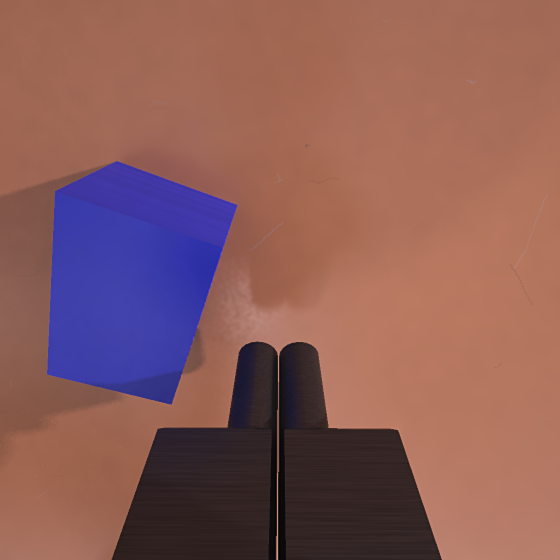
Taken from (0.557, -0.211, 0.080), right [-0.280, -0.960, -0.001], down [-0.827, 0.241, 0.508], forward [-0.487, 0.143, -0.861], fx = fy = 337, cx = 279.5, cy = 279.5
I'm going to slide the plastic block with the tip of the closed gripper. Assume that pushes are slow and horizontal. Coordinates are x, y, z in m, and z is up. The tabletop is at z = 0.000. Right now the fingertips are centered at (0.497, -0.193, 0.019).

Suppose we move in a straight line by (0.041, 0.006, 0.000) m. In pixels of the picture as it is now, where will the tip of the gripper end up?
(190, 229)

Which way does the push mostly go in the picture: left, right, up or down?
up

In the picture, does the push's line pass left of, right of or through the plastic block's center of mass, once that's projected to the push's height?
Right of it

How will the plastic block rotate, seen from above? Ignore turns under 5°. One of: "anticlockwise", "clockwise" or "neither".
anticlockwise
